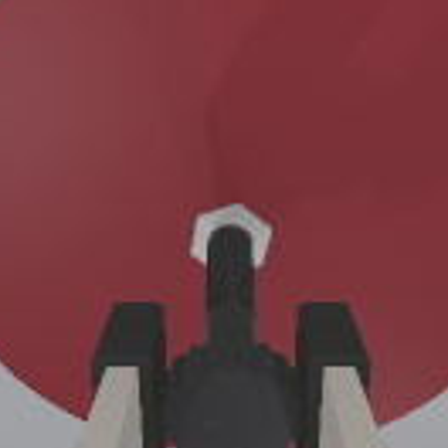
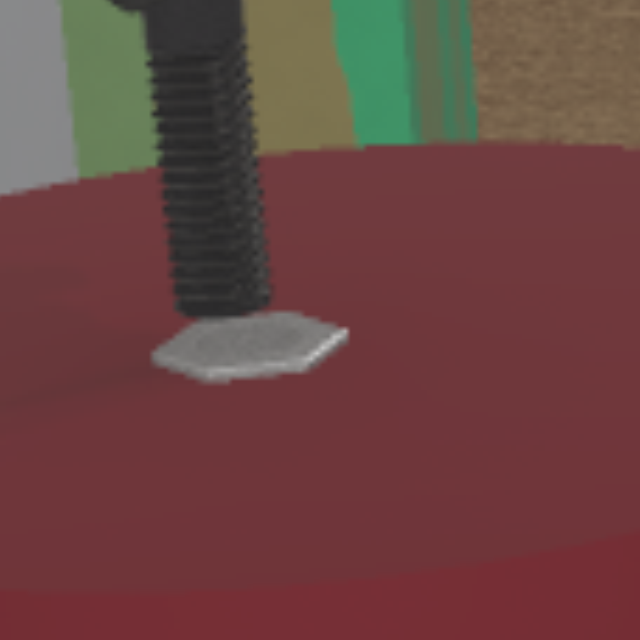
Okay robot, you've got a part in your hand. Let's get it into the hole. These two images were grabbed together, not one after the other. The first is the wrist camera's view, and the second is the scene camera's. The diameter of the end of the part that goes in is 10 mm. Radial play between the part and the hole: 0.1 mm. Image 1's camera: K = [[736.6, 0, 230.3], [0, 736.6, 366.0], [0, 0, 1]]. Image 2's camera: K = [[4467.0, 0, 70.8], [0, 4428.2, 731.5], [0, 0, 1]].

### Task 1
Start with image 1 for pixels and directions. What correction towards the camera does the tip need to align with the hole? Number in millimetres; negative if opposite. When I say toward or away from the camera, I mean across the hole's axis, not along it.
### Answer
-2
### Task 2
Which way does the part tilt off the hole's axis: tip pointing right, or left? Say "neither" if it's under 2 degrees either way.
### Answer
neither
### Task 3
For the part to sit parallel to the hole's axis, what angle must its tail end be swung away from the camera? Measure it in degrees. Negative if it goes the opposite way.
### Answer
1
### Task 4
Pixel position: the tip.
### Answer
x=230, y=244
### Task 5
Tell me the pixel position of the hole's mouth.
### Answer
x=230, y=243
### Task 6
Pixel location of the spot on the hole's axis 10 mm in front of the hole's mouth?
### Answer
x=230, y=269
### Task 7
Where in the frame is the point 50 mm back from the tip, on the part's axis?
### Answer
x=230, y=411
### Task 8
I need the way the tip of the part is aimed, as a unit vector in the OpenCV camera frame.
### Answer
[0.00, -0.68, 0.73]
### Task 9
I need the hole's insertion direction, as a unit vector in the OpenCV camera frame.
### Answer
[0.00, -0.69, 0.73]
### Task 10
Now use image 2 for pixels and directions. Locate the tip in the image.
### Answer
x=224, y=305
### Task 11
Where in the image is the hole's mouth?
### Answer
x=249, y=339
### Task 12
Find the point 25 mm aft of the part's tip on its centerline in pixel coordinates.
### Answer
x=197, y=54
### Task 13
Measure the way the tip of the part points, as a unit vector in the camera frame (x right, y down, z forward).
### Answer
[0.11, 0.92, 0.38]
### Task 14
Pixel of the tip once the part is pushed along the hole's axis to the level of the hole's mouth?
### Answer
x=227, y=343
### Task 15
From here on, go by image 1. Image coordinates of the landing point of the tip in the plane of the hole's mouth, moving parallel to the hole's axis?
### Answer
x=230, y=234
